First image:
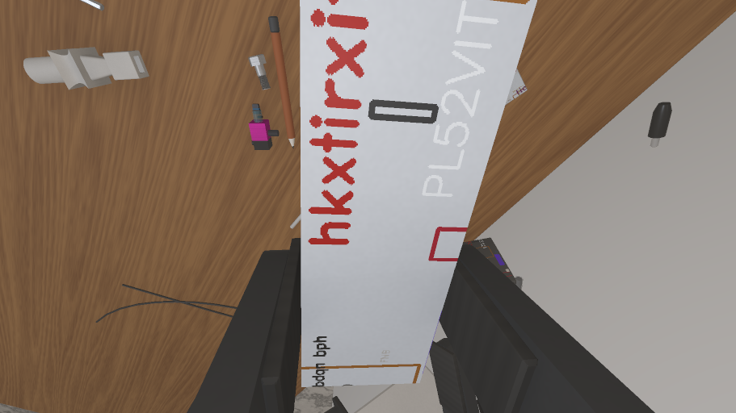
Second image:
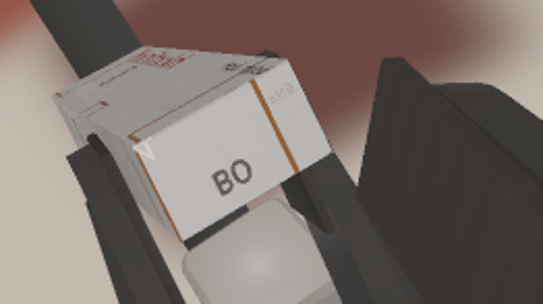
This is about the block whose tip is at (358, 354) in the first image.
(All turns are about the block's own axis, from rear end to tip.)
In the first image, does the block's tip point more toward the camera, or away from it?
Away
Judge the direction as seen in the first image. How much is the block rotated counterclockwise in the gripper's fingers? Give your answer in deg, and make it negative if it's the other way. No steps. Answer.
-0.1
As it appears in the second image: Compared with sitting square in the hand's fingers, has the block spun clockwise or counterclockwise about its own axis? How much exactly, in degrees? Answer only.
Counterclockwise, 0.1 degrees
